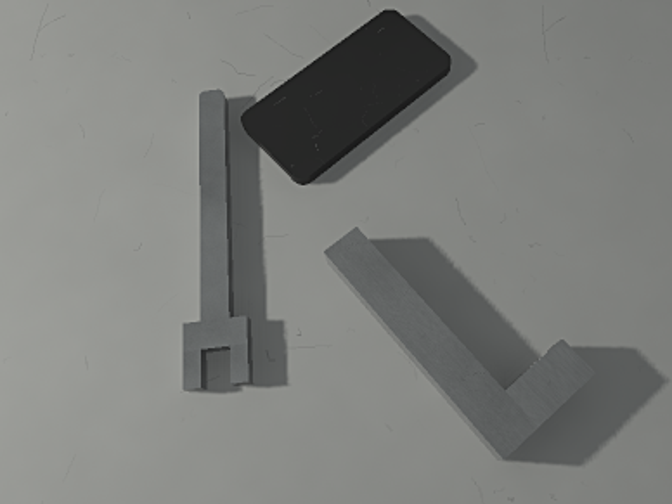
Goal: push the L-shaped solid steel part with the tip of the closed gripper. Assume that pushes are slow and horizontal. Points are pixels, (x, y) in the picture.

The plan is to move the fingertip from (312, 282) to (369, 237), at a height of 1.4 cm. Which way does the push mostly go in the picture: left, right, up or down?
right

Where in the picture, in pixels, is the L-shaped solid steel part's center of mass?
(450, 348)

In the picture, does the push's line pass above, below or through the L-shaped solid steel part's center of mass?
Above it

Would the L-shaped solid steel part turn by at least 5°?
Yes.
